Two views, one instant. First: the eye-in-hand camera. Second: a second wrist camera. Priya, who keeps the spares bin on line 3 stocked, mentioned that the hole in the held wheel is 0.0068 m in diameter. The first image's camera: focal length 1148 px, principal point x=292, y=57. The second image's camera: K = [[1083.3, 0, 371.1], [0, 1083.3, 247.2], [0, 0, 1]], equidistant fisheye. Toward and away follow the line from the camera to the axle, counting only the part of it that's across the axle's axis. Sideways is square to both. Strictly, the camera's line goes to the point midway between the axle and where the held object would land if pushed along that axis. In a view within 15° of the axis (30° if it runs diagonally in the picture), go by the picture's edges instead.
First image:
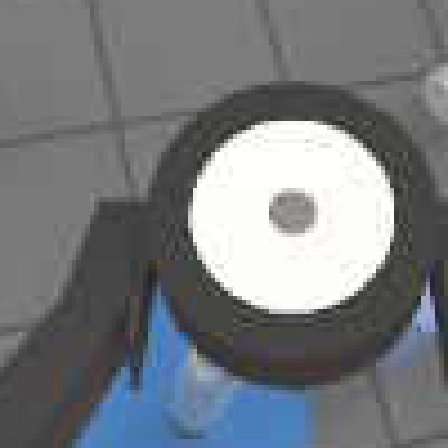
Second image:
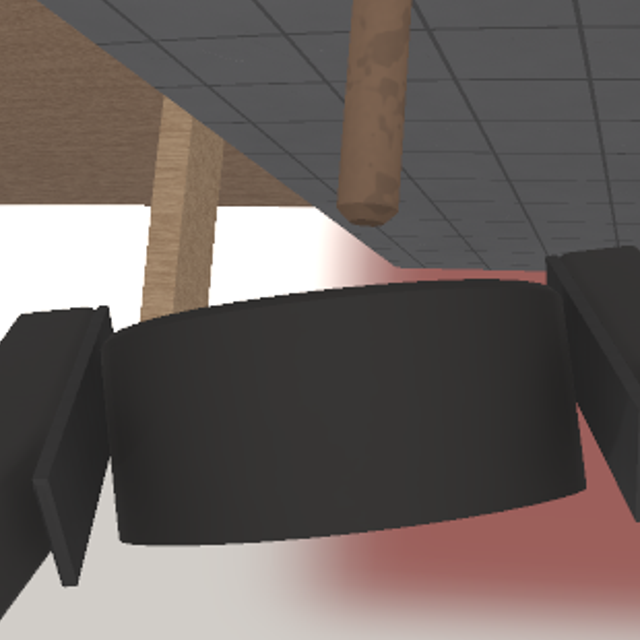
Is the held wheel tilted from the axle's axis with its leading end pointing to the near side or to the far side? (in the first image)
Far side
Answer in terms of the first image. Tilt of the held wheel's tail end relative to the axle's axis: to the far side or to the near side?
Near side
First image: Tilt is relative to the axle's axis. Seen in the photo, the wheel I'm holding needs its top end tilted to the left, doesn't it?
No
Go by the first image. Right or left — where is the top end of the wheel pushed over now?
It is pushed over to the left.
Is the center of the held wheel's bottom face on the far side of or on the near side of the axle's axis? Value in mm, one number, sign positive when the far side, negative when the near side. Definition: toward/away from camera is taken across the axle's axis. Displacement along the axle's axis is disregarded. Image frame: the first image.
-0.3
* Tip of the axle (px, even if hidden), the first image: x=266, y=263
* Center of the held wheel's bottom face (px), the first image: x=292, y=253
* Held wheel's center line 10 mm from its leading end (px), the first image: x=292, y=230
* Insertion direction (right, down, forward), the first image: [-0.18, 0.48, 0.86]
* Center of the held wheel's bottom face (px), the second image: x=331, y=320
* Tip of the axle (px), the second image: x=366, y=222
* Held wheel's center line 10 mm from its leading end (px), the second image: x=343, y=431
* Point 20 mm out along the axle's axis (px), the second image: x=351, y=440
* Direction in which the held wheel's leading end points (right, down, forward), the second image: [-0.12, -0.98, 0.18]
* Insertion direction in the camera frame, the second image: [0.07, -0.98, 0.18]
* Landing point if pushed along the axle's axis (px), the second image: x=338, y=217
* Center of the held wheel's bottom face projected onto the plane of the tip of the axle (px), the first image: x=281, y=273
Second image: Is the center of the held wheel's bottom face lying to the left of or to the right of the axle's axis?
Left
